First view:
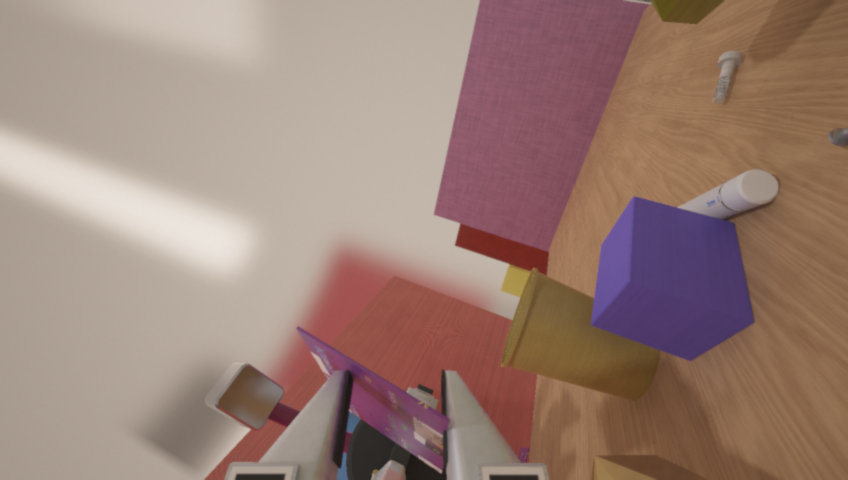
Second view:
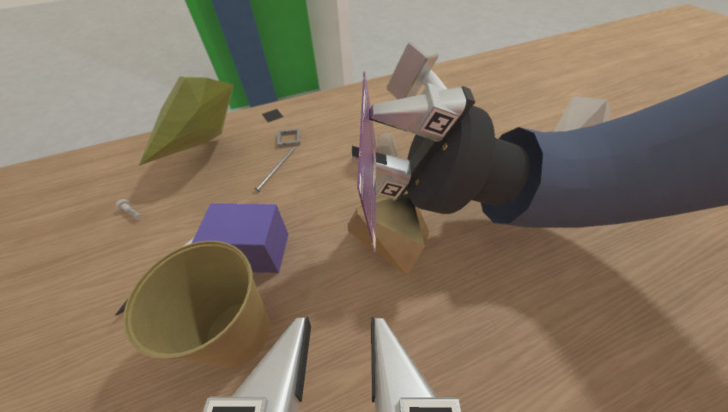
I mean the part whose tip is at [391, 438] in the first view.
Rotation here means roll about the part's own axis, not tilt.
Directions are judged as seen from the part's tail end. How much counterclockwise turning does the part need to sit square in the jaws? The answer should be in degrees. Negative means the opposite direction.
30
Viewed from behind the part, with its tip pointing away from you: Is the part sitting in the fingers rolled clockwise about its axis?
yes
